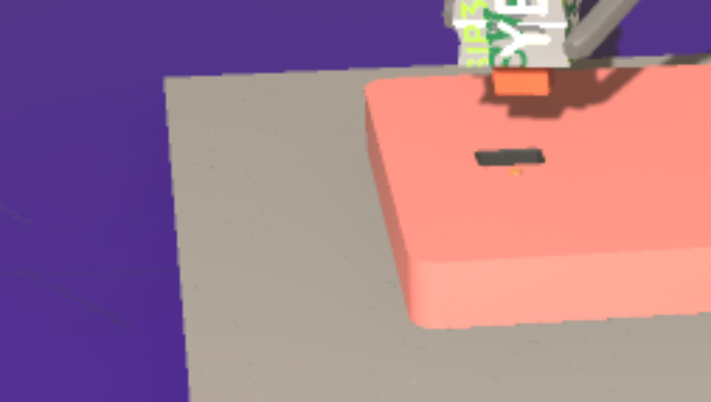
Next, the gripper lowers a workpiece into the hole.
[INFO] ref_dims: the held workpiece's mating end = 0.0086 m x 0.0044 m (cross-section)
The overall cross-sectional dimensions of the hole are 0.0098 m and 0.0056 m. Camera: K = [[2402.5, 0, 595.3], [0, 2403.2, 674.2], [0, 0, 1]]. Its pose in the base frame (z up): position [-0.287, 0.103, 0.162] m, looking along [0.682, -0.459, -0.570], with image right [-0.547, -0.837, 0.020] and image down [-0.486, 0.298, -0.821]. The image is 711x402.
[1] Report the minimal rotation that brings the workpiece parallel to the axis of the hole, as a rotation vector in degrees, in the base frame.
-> [5, -2, 0]

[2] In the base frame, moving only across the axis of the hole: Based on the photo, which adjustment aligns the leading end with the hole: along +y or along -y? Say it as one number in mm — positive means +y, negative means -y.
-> 4

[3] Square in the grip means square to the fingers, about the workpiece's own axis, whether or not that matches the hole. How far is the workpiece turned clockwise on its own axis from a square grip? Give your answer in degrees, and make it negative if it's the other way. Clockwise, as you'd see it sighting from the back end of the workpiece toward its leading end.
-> -17

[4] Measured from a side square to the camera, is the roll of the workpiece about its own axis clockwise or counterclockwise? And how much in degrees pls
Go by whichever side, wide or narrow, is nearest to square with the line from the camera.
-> clockwise, 16°

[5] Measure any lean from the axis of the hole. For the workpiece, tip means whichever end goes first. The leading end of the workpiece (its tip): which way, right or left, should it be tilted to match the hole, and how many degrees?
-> Left, 5°

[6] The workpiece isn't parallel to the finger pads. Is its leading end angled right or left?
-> right

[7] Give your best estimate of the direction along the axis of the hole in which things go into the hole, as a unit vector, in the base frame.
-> [0.00, 0.00, -1.00]

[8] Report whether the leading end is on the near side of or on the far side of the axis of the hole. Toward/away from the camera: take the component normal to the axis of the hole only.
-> far side

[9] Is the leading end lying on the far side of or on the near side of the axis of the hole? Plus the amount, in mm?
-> far side, 4 mm

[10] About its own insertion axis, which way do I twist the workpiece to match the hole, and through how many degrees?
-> Counterclockwise, through 22 degrees.

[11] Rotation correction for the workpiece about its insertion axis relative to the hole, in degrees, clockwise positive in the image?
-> -22

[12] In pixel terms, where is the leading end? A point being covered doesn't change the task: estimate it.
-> (525, 89)

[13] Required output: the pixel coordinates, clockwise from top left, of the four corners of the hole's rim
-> (475, 151), (538, 148), (544, 162), (480, 165)

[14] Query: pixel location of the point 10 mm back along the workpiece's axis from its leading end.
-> (519, 26)

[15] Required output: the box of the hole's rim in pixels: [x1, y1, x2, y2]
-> [475, 148, 544, 165]

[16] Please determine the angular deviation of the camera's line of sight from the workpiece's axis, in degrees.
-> 68°

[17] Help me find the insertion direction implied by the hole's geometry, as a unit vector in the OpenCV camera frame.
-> [-0.02, 0.82, 0.57]

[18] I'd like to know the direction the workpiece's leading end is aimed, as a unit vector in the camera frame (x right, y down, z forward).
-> [0.07, 0.81, 0.58]

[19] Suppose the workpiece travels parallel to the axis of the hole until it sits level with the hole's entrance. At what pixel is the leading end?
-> (524, 147)

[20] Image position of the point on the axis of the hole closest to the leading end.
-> (509, 99)
